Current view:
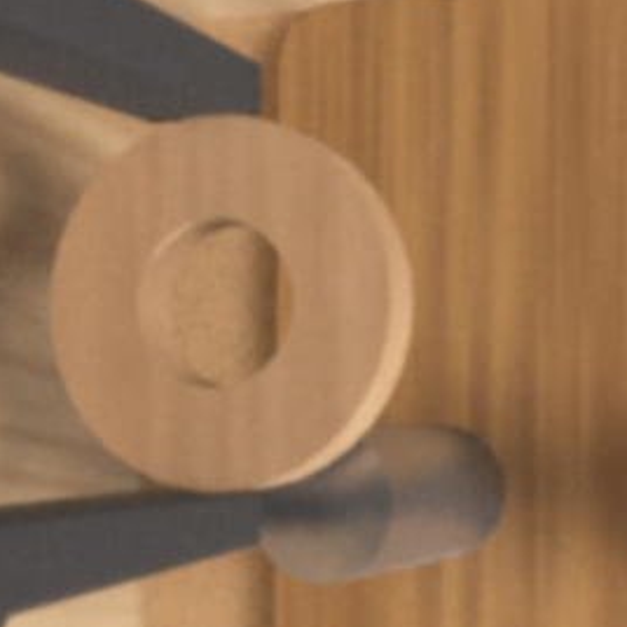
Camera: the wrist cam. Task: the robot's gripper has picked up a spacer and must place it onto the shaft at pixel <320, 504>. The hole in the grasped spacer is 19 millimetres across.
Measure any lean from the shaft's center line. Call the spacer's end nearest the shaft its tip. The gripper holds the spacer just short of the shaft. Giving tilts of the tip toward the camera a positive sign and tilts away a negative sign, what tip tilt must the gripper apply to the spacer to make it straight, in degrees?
+4°

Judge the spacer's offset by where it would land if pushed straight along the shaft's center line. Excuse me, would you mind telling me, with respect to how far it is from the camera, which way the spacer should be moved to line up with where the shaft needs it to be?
Nearer the camera

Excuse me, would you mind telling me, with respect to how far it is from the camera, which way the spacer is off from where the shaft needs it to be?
Too far from the camera

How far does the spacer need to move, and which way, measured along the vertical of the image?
22.6 mm toward the bottom

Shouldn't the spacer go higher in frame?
No

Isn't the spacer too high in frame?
Yes
